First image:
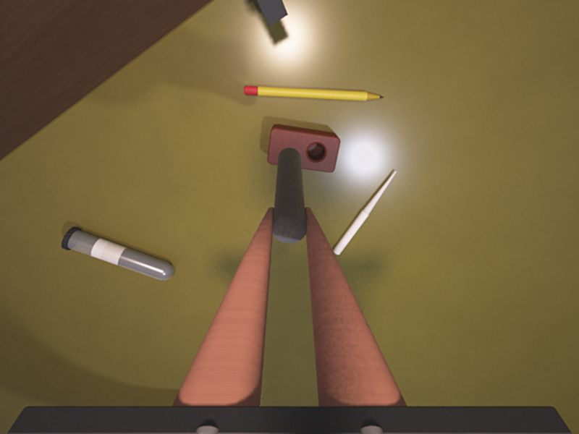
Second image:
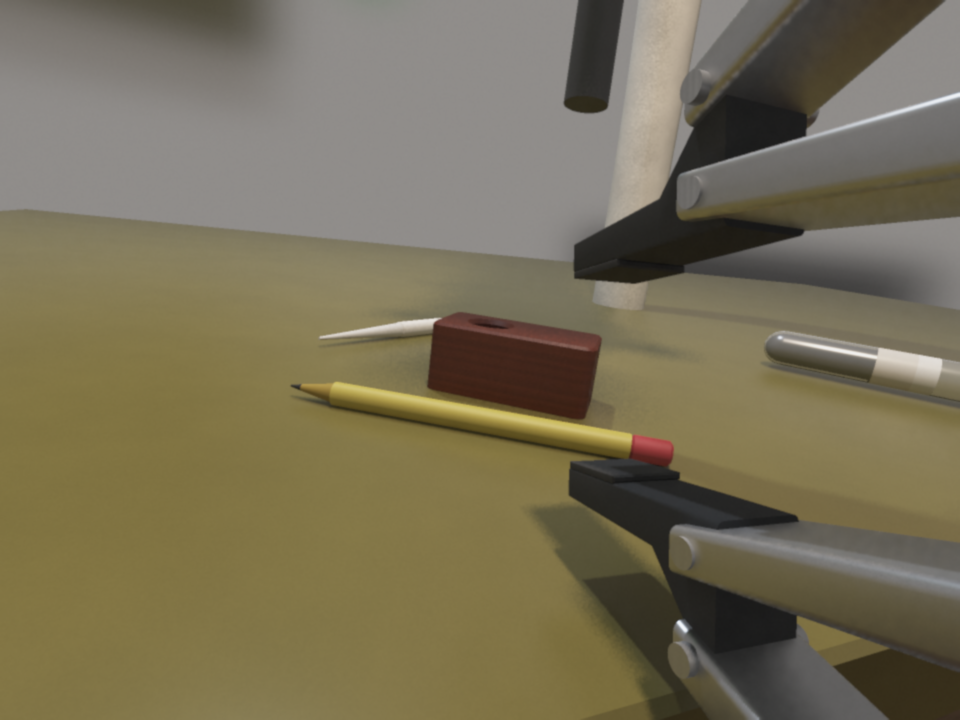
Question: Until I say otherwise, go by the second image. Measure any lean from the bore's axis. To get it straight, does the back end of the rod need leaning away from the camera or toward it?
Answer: Toward the camera

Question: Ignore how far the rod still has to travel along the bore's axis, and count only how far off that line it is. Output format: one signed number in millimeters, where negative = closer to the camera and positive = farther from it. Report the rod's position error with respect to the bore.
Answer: -15

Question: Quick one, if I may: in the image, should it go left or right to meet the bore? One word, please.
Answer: left

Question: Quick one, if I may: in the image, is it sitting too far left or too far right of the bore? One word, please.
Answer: right

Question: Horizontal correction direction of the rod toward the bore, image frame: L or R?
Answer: L
